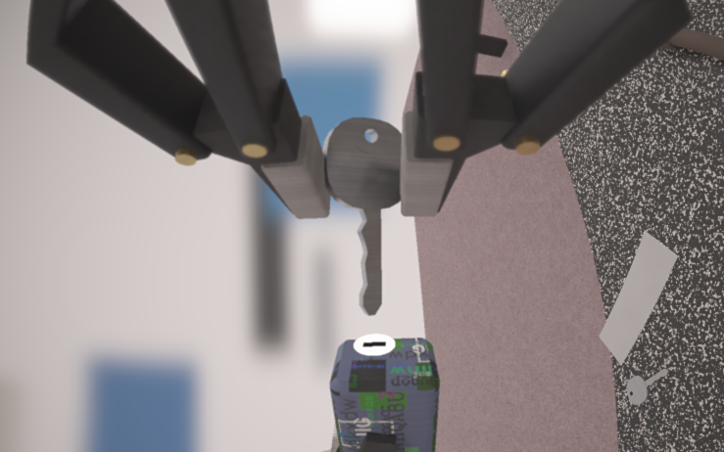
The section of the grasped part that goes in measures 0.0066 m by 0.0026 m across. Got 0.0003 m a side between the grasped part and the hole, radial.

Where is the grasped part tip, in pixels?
[370, 314]

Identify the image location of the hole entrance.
[374, 344]

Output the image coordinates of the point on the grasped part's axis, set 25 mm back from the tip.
[368, 226]

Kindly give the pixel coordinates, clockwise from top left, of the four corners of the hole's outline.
[363, 341], [386, 341], [386, 346], [362, 347]

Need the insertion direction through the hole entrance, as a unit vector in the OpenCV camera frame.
[0.03, 0.94, 0.35]

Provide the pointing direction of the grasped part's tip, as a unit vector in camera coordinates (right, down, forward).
[0.01, 0.99, 0.14]

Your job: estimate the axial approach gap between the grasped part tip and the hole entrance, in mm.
11.2

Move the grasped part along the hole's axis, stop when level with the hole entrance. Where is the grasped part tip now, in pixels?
[372, 348]

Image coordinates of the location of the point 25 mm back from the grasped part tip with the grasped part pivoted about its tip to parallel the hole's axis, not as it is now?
[365, 228]

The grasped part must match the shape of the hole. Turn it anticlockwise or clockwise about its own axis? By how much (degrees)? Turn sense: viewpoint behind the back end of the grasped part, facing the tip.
31° clockwise

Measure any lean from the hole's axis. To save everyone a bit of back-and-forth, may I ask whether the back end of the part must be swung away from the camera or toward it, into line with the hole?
Toward

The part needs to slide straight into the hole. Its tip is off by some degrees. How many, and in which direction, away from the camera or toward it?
12 degrees, toward the camera.

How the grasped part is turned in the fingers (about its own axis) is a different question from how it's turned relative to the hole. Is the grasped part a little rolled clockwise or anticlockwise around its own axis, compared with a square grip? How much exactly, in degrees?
31° anticlockwise

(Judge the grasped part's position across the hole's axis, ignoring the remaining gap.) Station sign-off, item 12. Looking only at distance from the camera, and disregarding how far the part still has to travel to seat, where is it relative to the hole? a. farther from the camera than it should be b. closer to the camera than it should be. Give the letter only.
b
